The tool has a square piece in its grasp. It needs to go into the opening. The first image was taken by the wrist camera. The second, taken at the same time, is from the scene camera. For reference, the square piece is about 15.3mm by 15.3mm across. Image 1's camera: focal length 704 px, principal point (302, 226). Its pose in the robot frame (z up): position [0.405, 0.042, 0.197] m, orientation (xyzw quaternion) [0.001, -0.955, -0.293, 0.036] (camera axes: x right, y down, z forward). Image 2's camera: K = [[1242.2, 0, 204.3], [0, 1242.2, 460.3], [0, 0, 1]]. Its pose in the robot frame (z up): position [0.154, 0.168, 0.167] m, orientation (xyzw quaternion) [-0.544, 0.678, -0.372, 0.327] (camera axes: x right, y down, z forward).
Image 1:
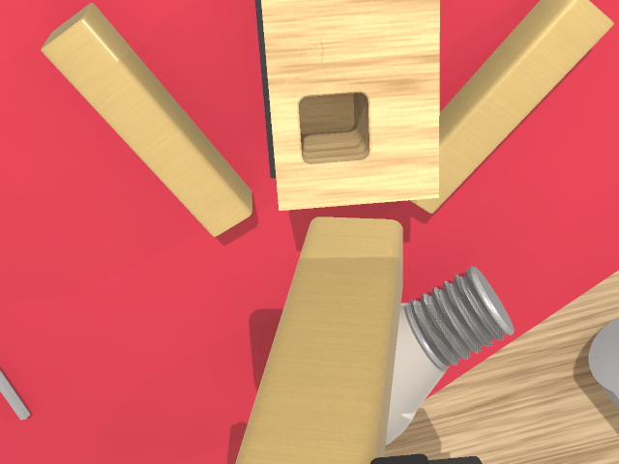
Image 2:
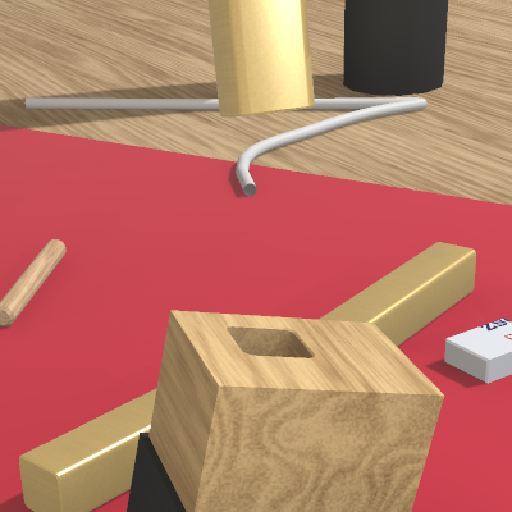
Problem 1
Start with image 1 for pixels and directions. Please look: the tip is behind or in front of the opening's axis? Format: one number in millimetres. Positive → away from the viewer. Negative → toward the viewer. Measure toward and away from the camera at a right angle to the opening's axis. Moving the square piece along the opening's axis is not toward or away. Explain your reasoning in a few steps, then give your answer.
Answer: Image 1: tip at (357, 254), opening at (334, 129)
Image 2: tip at (266, 112), opening at (269, 340)
Let g be the gap along the axis, d the offset away from image 1's camera, and s the offset to the right in image 1
s ≈ -4.0 mm
In image 1 it looks 20.7 mm out along the axis: 0.26 g + 0.97 d + 0.05 s = 20.7
In image 2 it looks 42.7 mm out along the axis: 0.93 g - 0.22 d - 0.28 s = 42.7
Solving: g = 46.8 mm, d = 9.0 mm
Answer: 9.0
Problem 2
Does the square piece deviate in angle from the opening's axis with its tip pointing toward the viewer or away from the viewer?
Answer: Toward
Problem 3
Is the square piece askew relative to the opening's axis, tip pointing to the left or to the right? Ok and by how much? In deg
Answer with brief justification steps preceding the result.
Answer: Tip at (357, 254)
30 mm back along its center line: (330, 388)
If it were straight, that would be at (387, 348)
The difference has a component of 68.7 px to the left
At about 7.6 px/mm, that's 68.7 / 7.6 = 9.0 mm
Its rear end leans asin(9.0 / 30) = 17° that way, so its tip points to the right
Answer: Right, 17 degrees
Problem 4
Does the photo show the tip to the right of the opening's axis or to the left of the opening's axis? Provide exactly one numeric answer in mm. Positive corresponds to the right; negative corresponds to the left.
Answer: -4.0
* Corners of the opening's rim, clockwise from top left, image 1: (298, 97), (368, 92), (370, 160), (302, 165)
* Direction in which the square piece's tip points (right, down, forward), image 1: [0.18, -0.57, 0.80]
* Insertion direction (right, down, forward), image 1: [-0.06, -0.37, 0.93]
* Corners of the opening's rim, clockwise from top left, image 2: (224, 324), (291, 328), (316, 357), (246, 354)
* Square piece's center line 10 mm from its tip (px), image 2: (261, 58)
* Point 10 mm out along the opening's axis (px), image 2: (279, 296)
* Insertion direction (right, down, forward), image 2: [-0.17, 0.88, 0.45]
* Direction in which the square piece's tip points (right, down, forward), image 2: [0.11, 0.95, 0.29]
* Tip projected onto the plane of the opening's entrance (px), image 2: (223, 335)
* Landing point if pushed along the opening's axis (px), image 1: (331, 172)
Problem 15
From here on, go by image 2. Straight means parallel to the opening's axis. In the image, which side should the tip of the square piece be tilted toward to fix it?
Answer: Left
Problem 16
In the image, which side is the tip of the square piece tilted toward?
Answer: Right
